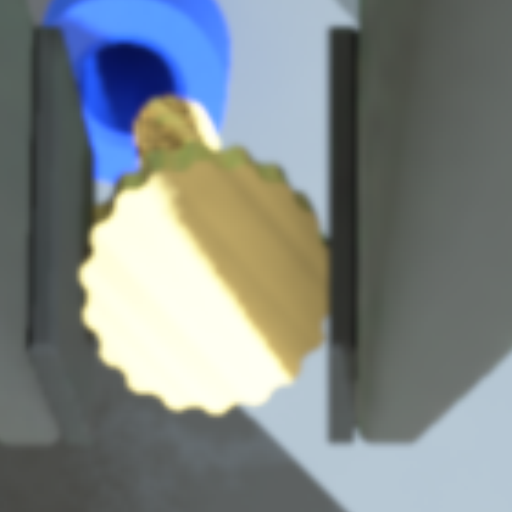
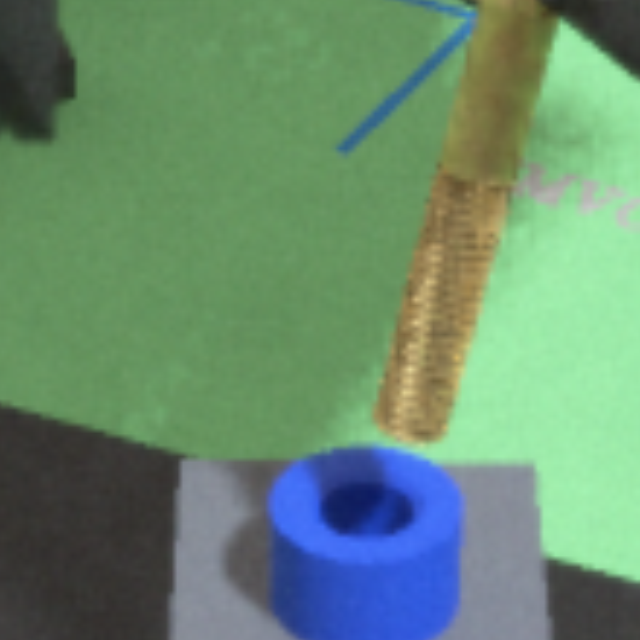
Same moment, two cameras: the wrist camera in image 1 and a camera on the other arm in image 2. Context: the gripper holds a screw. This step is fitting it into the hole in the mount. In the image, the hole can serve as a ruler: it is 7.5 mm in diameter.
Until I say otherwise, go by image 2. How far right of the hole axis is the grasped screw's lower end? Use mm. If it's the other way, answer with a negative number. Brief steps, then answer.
Leading end at (409, 425), hole at (366, 503)
Gap along the axis ≈ 9.4 mm
Pushed straight in, it lands at (407, 522)
Its miss has a component of 41.1 px right
Scale that way ≈ 12.79 px/mm
Offset = 41.1 / 12.79 = 3.2 mm
=> +3.2
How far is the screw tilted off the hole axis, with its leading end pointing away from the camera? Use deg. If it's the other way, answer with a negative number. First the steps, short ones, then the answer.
If it were straight, the screw would be seen about 54° from end-on
It's seen about 59° from end-on
Its tail end leans 59 - 54 = 5° away from the camera, so its leading end points toward the camera
=> -5
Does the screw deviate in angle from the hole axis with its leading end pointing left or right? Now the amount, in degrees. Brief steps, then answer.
Leading end at (409, 425)
30 mm back along its center line: (501, 81)
If it were straight, that would be at (418, 85)
The difference has a component of 83.3 px right
At about 14.0 px/mm, that's 83.3 / 14.0 = 6.0 mm
Its tail end leans asin(6.0 / 30) = 12° that way, so its leading end points left
=> left, 12 deg
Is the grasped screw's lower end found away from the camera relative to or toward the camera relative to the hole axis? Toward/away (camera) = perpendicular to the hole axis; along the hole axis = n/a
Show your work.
Image 2: leading end at (409, 425), hole at (366, 503)
Image 1: leading end at (172, 135), hole at (127, 91)
Let g be the gap along the axis, d the offset away from image 2's camera, and s the offset to the right in image 2
s ≈ 3.2 mm
In image 2 it looks 6.0 mm out along the axis: 0.79 g + 0.61 d = 6.0
In image 1 it looks 2.3 mm out along the axis: 0.36 g - 0.56 d - 0.75 s = 2.3
Solving: g = 9.4 mm, d = -2.3 mm
=> toward
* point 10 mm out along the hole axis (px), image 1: (117, 141)
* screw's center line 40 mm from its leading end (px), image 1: (205, 269)
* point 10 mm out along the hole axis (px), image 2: (368, 399)
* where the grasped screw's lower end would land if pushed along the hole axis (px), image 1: (179, 89)
